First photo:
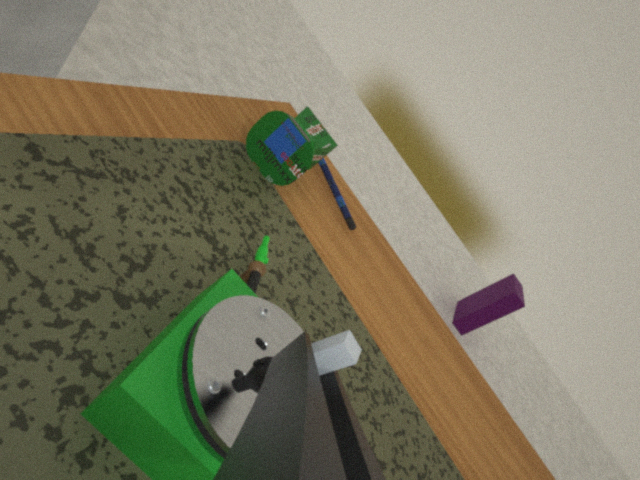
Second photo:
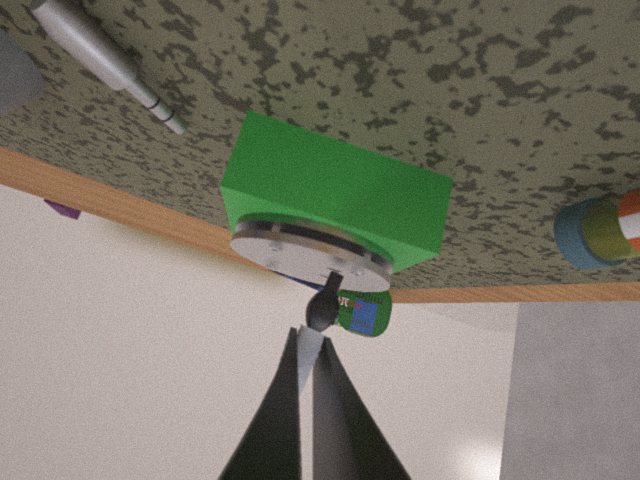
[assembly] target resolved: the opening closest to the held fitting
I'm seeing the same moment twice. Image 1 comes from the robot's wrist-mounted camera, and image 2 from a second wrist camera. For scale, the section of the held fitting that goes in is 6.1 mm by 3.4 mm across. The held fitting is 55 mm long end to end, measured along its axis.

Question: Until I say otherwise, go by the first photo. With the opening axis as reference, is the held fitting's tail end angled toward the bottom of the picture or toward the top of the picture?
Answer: down
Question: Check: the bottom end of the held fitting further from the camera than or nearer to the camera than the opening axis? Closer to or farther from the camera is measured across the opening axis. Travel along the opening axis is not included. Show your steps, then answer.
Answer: The first photo: tip at (236, 385), opening at (241, 376)
The second photo: tip at (337, 273), opening at (334, 270)
Let g be the gap along the axis, d the offset away from the first photo's camera, and s the offset downward in the first photo
s ≈ 2.2 mm
In the first photo it looks -3.2 mm out along the axis: 0.68 g + 0.73 d - 0.01 s = -3.2
In the second photo it looks 1.0 mm out along the axis: 0.98 g + 0.17 d - 0.11 s = 1.0
Solving: g = 2.4 mm, d = -6.6 mm
So: nearer
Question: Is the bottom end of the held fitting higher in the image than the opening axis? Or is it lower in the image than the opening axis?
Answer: lower
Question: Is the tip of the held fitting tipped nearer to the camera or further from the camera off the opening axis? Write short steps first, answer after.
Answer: Tip at (236, 385)
50 mm back along its center line: (341, 350)
If it were straight, that would be at (328, 334)
The difference has a component of 5.2 px further from the camera
At about 1.68 px/mm, that's 5.2 / 1.68 = 3.1 mm
Its tail end leans asin(3.1 / 50) = 4° that way, so its tip points nearer to the camera
So: nearer
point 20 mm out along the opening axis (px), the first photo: (273, 358)
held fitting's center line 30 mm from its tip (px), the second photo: (308, 342)
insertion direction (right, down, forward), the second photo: [0.26, -0.93, 0.27]
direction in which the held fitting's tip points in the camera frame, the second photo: [0.40, -0.88, 0.28]
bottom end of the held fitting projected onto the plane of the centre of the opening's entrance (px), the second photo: (338, 268)
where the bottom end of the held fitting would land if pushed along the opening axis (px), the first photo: (232, 387)
